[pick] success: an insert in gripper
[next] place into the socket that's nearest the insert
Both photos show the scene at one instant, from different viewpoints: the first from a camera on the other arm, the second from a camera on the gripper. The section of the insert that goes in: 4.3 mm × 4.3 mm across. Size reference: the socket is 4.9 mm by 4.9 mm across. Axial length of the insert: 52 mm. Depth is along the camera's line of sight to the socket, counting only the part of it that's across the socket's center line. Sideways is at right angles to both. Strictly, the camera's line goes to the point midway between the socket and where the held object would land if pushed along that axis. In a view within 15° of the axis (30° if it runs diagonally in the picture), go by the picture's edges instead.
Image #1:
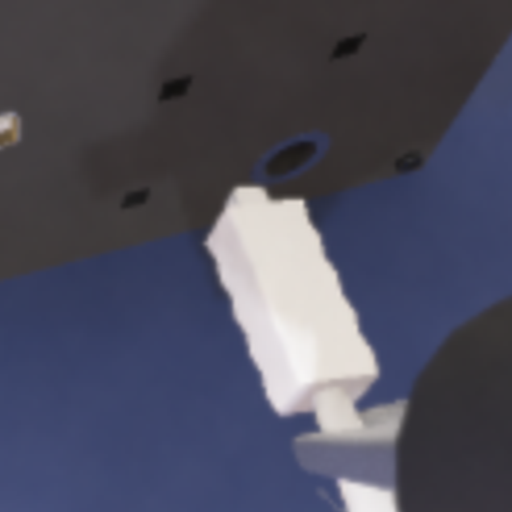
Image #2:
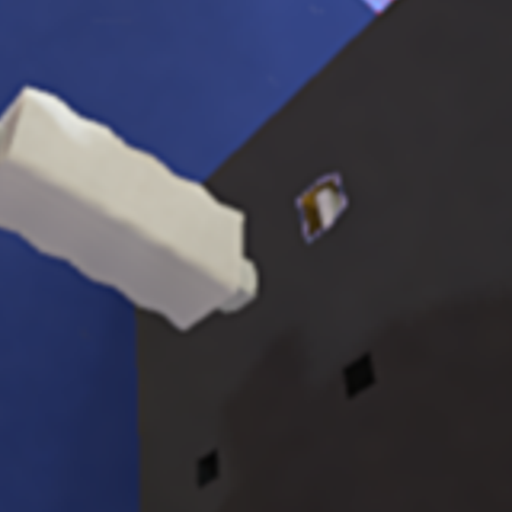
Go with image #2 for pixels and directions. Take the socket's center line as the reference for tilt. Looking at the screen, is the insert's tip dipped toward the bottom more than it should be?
Yes
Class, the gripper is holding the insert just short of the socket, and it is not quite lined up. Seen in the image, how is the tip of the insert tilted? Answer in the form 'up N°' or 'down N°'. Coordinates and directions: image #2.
down 5°
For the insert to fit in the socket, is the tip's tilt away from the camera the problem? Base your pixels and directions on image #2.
No
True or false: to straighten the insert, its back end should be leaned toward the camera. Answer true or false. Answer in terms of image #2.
true
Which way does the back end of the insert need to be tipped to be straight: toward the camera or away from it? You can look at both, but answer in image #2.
The back end needs to be tipped toward the camera.
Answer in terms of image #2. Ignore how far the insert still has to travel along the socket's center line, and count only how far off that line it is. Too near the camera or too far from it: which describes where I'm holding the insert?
Too near the camera.
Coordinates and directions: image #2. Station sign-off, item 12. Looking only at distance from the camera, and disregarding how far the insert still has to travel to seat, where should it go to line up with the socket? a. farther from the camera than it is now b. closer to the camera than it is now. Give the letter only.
a
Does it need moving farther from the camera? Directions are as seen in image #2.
Yes.
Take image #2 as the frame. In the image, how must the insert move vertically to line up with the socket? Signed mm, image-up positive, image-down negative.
-2.8 mm
